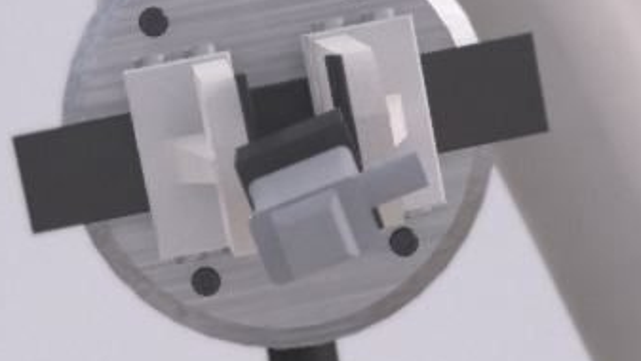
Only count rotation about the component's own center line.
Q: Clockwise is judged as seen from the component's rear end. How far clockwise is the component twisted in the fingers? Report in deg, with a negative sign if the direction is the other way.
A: 11
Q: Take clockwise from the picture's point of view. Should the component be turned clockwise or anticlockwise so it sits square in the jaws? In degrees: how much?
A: 11 degrees clockwise
